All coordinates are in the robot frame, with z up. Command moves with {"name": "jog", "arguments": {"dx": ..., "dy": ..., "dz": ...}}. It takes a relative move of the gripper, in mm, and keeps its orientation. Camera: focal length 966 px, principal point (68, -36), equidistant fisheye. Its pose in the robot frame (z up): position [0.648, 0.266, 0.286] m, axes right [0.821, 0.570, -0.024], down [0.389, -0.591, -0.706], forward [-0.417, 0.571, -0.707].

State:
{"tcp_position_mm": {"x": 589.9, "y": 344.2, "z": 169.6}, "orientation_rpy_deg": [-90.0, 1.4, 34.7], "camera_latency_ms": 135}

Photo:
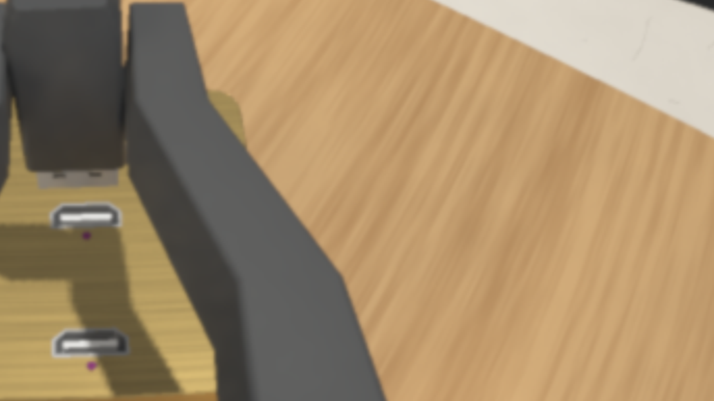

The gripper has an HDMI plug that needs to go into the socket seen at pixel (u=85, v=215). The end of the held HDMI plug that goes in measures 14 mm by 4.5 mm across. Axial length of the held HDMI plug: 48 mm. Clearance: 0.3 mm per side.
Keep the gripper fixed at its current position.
{"name": "jog", "arguments": {"dx": 0.0, "dy": 0.0, "dz": 0.0}}

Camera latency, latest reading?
135 ms
